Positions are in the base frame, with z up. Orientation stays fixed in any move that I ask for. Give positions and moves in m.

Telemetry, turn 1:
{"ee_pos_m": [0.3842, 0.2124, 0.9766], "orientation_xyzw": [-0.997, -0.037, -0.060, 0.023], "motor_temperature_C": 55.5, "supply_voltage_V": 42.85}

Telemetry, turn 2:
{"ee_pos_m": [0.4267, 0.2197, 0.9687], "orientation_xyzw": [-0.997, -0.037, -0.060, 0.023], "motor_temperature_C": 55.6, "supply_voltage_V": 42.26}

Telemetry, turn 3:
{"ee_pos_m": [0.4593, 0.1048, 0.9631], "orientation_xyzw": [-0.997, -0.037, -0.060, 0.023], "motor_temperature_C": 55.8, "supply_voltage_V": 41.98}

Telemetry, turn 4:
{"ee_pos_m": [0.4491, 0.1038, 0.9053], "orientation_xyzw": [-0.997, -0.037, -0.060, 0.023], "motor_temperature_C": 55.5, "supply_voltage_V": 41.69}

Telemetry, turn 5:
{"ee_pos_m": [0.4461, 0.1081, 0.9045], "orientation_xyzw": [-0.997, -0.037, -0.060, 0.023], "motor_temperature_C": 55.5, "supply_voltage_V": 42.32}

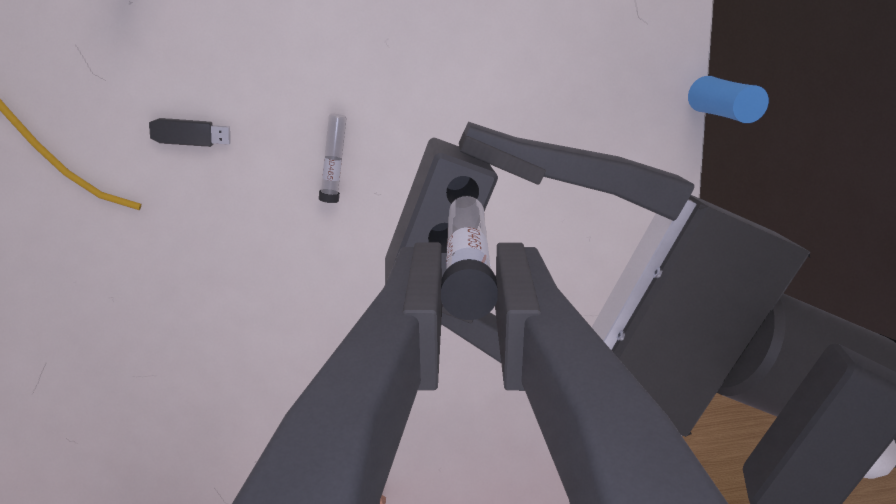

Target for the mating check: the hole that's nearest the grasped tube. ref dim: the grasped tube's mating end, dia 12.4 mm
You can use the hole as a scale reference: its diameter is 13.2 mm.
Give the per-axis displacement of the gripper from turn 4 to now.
[-0.0030, 0.0043, -0.0008]
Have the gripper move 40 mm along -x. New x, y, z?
[0.4061, 0.1081, 0.9045]
